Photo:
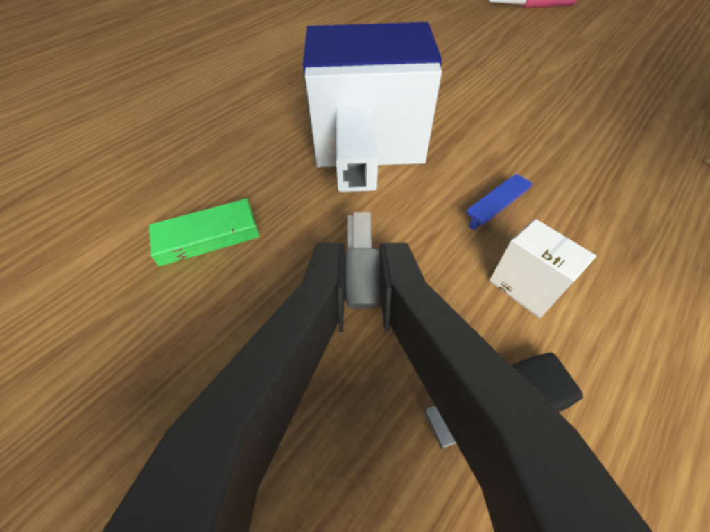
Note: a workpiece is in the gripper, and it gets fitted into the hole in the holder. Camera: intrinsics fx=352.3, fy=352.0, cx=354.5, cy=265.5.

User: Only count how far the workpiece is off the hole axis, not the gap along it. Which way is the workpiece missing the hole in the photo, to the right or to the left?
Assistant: It's missing it to the right.
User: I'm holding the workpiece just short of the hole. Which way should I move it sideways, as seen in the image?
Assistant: Left.
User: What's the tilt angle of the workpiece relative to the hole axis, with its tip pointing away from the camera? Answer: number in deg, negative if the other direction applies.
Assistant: -20
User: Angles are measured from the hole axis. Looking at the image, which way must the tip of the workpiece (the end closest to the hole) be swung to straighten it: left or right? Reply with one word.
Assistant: left
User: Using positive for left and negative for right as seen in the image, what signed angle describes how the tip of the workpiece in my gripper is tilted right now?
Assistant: -2°
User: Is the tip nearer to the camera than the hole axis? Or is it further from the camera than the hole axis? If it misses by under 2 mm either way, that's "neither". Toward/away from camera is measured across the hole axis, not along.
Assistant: Further
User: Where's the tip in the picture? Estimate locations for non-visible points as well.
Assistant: (361, 217)
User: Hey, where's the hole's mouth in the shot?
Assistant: (357, 175)
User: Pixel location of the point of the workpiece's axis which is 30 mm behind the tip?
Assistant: (362, 290)
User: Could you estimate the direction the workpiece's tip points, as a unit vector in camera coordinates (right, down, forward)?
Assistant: [0.00, -0.96, 0.26]
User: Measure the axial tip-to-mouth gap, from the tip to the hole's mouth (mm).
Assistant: 20 mm
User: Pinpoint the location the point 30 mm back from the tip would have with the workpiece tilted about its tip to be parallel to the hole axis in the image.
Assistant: (365, 280)
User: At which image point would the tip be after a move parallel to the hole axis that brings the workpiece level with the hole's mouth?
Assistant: (359, 182)
